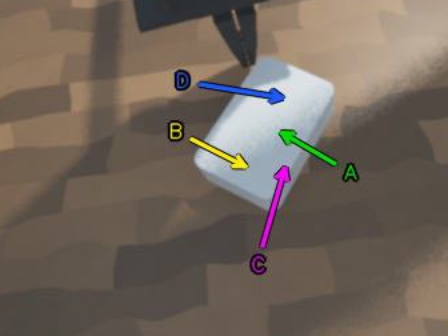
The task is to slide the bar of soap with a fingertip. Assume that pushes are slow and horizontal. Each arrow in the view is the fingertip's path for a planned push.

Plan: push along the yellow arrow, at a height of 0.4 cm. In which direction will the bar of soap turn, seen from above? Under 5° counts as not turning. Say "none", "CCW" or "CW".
CCW
